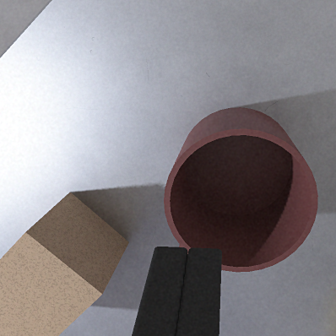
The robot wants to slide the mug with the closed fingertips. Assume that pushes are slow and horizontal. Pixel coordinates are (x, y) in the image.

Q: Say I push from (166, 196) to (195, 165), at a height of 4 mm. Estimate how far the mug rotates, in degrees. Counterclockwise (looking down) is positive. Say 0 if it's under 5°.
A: -17
